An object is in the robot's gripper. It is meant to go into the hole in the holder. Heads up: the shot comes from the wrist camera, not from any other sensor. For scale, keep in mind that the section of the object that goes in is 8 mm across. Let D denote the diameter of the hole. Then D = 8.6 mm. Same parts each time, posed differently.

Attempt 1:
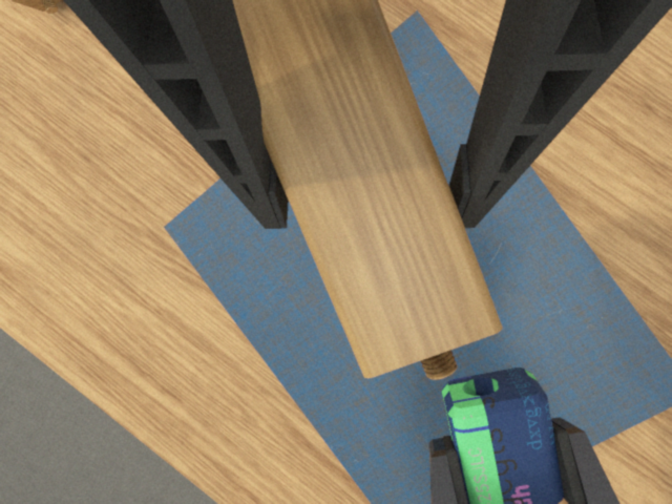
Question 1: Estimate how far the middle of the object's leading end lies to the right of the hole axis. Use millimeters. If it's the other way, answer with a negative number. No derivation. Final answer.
-8.2
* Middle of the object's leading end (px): (442, 371)
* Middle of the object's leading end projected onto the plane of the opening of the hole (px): (446, 393)

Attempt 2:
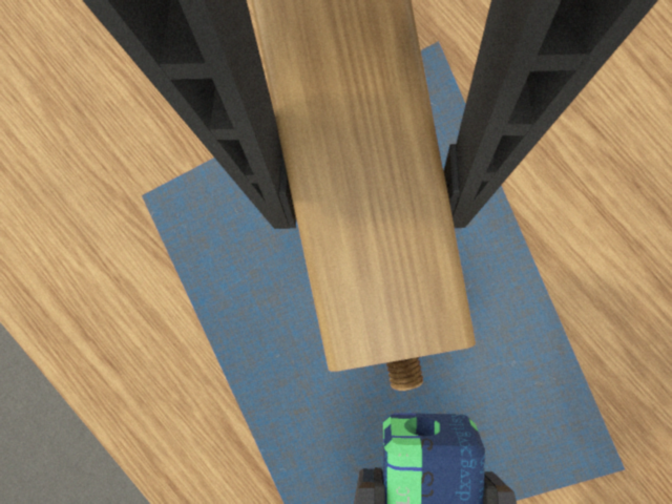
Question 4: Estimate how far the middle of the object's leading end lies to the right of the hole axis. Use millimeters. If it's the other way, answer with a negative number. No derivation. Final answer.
-3.7
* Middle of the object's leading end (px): (407, 383)
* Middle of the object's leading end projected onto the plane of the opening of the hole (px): (406, 426)

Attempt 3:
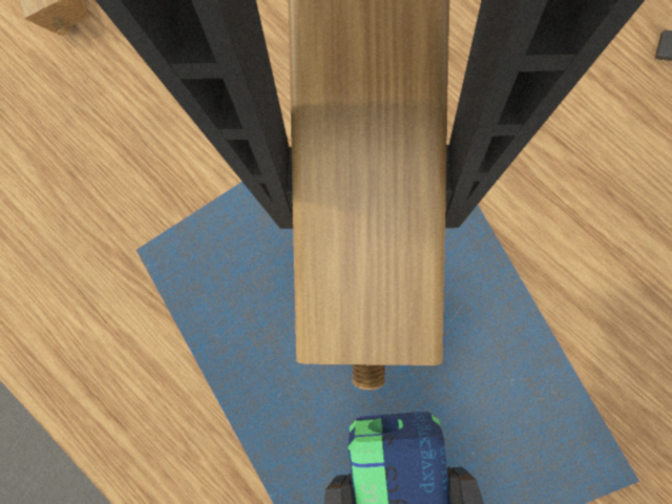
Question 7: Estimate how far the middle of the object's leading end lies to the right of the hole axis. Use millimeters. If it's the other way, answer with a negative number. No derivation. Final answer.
-3.0
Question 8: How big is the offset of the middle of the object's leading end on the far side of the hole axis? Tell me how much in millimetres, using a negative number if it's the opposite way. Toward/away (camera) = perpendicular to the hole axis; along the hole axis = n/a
-1.6
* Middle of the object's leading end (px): (368, 382)
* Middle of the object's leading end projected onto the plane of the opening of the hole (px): (373, 429)

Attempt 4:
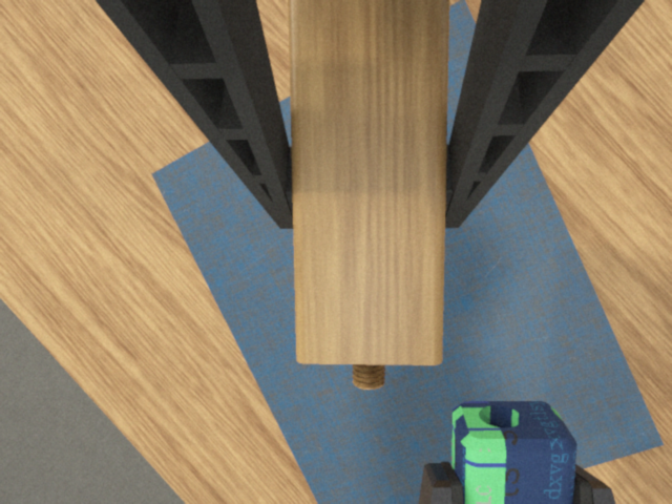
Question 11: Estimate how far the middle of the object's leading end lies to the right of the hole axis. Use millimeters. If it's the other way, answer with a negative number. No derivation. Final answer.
-29.0
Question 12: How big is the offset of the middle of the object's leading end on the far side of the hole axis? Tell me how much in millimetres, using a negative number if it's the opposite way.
11.2
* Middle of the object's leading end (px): (368, 382)
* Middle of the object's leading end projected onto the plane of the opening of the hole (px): (368, 384)

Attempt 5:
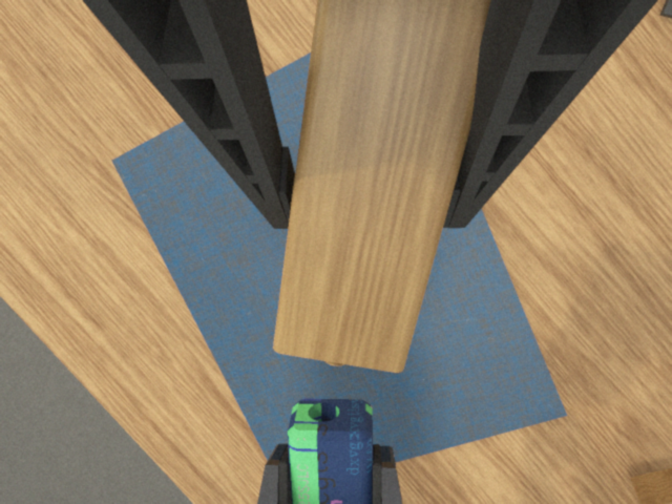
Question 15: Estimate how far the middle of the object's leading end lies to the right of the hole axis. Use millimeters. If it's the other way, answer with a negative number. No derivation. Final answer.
3.6
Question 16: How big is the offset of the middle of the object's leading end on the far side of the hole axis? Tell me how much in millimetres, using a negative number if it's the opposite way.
0.0
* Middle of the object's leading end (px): (335, 356)
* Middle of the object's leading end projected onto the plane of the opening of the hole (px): (336, 411)

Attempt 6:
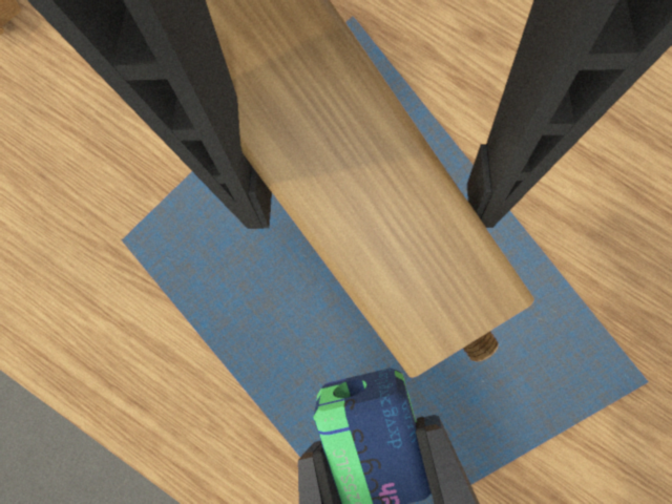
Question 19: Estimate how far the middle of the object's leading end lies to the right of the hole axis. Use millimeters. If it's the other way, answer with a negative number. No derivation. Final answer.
33.9
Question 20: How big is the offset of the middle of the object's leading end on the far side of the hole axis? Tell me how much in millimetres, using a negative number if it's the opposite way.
-0.9
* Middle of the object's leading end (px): (484, 351)
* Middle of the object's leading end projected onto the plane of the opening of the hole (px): (485, 356)

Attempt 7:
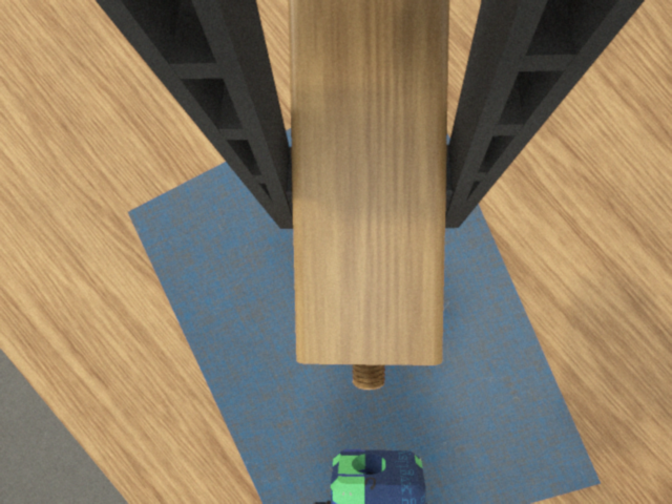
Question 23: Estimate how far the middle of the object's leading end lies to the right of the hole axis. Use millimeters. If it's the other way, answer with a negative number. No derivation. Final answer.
0.0
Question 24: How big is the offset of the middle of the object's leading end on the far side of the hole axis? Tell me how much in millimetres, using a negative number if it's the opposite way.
0.0
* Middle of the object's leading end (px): (368, 382)
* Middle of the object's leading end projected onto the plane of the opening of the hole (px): (368, 463)

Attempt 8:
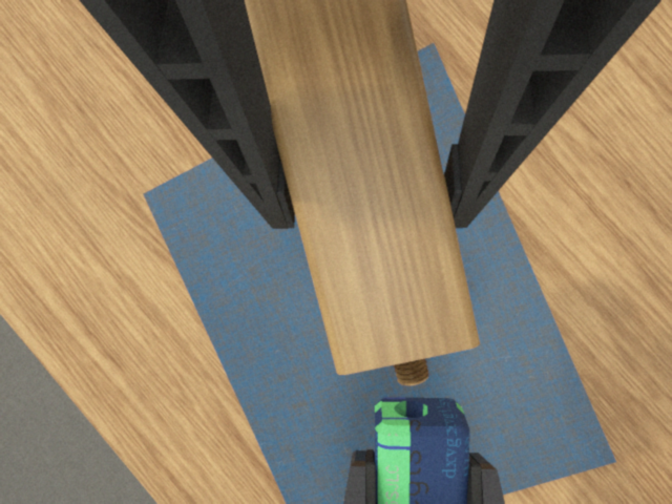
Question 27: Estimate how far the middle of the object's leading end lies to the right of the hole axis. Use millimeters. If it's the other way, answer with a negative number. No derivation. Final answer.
0.4
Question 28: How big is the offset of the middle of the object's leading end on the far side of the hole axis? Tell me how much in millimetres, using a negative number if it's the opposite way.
-3.9
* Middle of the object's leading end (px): (413, 378)
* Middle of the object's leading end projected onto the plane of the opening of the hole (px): (412, 417)
